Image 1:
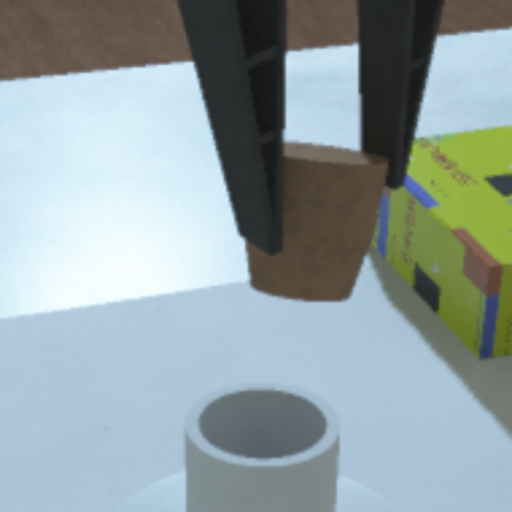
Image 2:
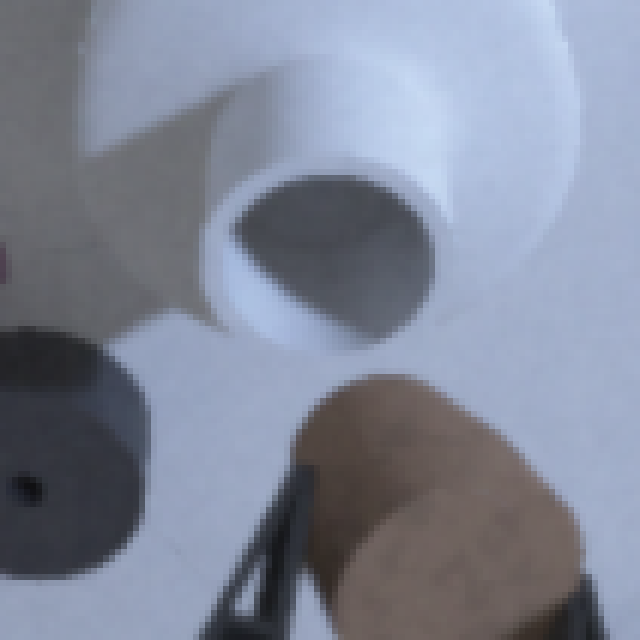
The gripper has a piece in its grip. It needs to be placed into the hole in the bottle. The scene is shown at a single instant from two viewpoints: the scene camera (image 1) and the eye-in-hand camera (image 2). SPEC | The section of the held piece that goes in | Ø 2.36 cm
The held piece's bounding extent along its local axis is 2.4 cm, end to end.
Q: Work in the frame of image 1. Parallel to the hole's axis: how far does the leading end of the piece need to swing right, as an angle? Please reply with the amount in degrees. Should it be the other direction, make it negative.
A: 5
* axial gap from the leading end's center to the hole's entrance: 27.1 mm
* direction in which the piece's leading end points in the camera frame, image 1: [-0.11, 0.93, 0.36]
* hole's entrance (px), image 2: (329,266)
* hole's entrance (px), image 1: (262,423)
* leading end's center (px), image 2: (371,448)
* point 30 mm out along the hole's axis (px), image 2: (335,427)
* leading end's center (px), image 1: (300,290)
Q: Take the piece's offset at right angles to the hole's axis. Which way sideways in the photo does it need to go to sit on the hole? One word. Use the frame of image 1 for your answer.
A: left
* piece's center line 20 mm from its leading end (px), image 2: (445,563)
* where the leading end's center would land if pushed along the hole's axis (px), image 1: (295,420)
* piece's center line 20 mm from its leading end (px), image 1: (313,176)
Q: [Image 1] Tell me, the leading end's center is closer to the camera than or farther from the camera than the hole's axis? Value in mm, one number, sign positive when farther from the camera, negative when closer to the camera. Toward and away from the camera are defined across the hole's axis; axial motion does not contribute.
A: 1.3
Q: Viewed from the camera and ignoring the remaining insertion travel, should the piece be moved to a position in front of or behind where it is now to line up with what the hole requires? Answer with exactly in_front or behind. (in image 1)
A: in_front
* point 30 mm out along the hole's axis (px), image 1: (265,278)
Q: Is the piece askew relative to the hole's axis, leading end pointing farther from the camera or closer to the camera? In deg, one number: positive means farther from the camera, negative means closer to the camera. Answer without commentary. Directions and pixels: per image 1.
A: -17
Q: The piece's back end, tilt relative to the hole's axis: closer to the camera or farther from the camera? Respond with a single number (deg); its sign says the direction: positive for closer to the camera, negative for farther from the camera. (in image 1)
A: -17
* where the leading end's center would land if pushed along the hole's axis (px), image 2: (361,303)
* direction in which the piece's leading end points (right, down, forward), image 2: [-0.43, -0.42, 0.80]
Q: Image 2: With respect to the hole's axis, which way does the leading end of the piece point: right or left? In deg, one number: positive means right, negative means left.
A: -18
